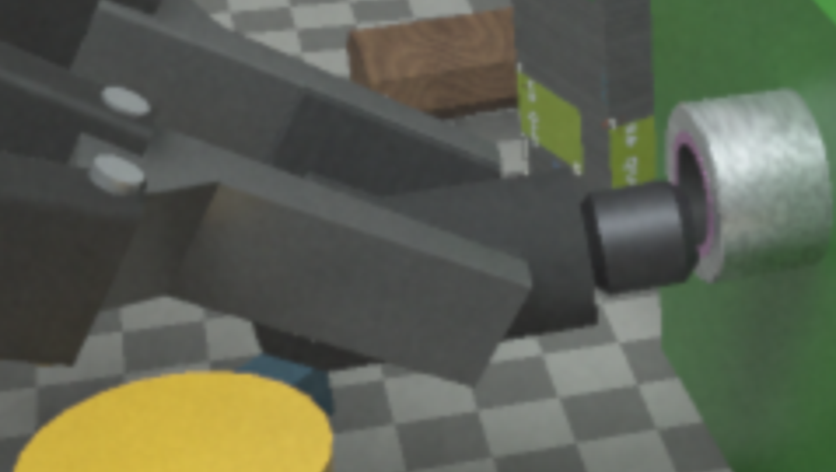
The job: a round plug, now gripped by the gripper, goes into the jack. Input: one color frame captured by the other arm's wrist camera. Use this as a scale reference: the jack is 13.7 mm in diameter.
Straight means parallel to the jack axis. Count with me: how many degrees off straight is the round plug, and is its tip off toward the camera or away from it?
8 degrees, toward the camera.
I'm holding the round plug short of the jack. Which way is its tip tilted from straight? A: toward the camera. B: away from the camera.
A
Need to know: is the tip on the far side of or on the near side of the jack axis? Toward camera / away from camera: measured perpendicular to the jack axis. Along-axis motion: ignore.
Near side
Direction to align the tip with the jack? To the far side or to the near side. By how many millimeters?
4.8 mm to the far side
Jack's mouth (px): [692, 194]
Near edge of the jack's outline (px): [706, 191]
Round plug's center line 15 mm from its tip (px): [574, 248]
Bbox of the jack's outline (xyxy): [676, 142, 709, 245]
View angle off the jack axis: 75°
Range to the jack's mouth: 23.9 cm
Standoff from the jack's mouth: 2.3 mm
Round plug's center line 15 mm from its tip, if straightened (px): [577, 247]
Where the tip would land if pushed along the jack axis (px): [708, 226]
